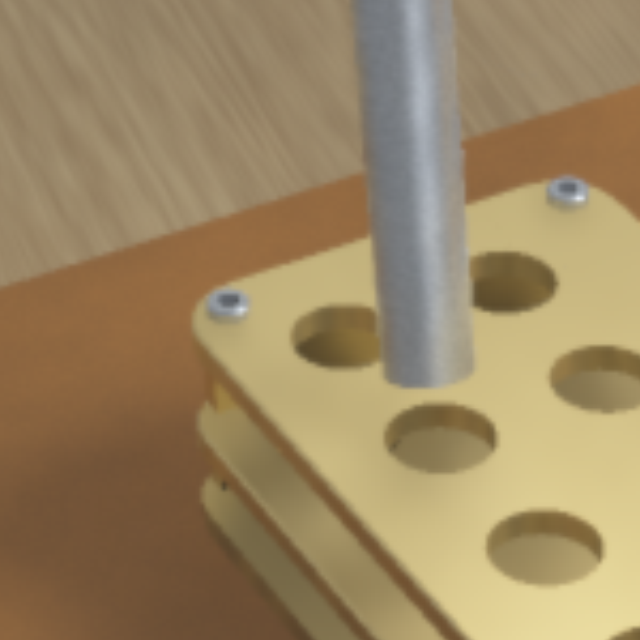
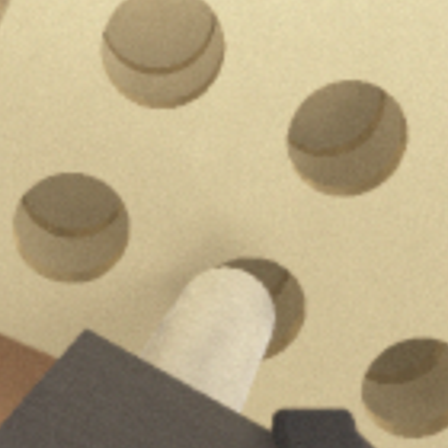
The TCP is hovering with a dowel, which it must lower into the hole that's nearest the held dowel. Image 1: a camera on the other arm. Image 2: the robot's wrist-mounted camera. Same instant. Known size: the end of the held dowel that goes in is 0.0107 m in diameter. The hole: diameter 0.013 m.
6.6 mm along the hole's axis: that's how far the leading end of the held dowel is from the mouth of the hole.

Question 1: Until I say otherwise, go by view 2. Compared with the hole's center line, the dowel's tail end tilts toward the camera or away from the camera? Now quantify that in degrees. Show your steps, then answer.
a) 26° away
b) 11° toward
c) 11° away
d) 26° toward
Tip at x=225, y=315
30 mm back along its center line: x=183, y=394
If it were straight, that would be at x=249, y=445
The difference has a component of 58.0 px toward the camera
At about 9.86 px/mm, that's 58.0 / 9.86 = 5.9 mm
Its tail end leans asin(5.9 / 30) = 11° that way, so its tip points away from the camera
Answer: b
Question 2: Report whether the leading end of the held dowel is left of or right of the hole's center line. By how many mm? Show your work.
Tip at x=225, y=315, hole at x=248, y=310
Gap along the axis ≈ 6.6 mm
Pushed straight in, it lands at x=221, y=292
Its miss has a component of 23.2 px left
Scale that way ≈ 8.92 px/mm
Offset = 23.2 / 8.92 = 2.6 mm
Answer: 2.6 mm left
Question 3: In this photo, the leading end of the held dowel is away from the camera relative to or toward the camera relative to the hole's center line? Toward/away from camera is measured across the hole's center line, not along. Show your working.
View 2: tip at x=225, y=315, hole at x=248, y=310
View 1: tip at x=428, y=370, hole at x=440, y=437
Let g be the gap along the axis, d the offset away from view 2's camera, and s the offset to the right in view 2
s ≈ -2.6 mm
In view 2 it looks 0.0 mm out along the axis: 0.4 g + 0.92 d + 0.02 s = 0.0
In view 1 it looks 7.4 mm out along the axis: 0.79 g - 0.57 d - 0.21 s = 7.4
Solving: g = 6.6 mm, d = -2.8 mm
Answer: Toward
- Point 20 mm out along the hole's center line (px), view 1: x=443, y=287
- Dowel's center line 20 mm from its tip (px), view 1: x=415, y=195
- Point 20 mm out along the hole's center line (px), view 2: x=265, y=387
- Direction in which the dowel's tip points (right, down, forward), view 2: [0.20, -0.27, 0.94]
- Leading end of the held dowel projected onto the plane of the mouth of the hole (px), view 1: x=428, y=418
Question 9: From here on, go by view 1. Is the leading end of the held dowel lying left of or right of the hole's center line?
Left
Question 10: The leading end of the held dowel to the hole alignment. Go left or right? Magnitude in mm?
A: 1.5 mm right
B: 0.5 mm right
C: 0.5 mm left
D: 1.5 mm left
A
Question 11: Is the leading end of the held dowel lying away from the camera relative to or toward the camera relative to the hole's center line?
Away
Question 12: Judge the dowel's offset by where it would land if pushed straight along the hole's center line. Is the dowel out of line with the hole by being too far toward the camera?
No
